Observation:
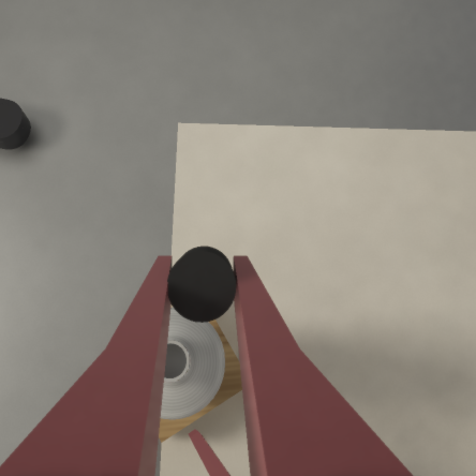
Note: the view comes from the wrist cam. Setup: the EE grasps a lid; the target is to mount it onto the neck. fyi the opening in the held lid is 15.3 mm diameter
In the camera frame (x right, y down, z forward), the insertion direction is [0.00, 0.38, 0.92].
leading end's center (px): (203, 275)
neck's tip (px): (170, 360)
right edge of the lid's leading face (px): (233, 275)
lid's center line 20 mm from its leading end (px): (202, 282)
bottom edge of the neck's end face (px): (169, 382)
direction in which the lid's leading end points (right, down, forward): [0.02, 0.15, 0.99]
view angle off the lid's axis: 5.5°
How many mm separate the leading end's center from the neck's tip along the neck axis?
Unclear from nearly end-on: probably 0 to 21 mm. A look from the side would settle it.
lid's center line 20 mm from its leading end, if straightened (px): (203, 265)
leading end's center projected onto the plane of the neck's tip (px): (203, 283)
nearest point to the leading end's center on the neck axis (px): (166, 359)
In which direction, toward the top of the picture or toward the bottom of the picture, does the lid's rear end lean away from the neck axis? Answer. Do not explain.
down
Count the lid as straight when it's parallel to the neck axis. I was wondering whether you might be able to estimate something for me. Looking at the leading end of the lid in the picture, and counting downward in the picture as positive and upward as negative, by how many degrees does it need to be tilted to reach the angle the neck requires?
+13.7°
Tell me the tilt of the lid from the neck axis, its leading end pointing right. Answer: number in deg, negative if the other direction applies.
1.3
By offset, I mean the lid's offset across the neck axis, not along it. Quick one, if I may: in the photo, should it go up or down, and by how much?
Down, 25.6 mm
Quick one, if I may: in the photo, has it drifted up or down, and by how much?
Up, 25.6 mm
